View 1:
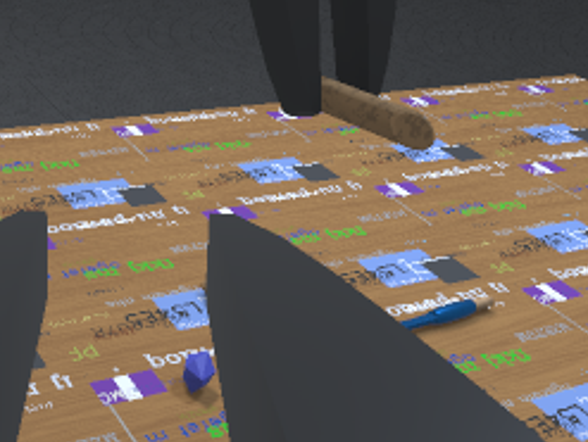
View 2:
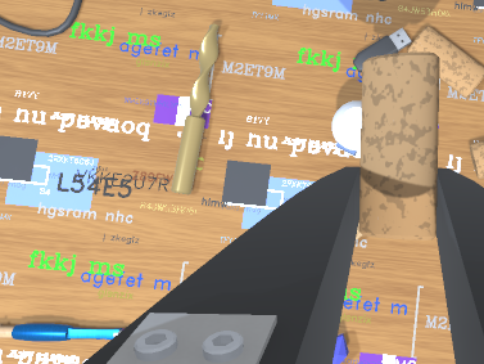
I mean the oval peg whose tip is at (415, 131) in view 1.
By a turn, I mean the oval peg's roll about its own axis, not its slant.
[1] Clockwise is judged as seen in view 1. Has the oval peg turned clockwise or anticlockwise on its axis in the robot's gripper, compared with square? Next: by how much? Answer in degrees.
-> clockwise, 27.9°

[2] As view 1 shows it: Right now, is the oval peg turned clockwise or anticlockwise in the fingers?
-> clockwise

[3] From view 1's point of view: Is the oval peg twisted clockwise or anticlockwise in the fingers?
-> clockwise
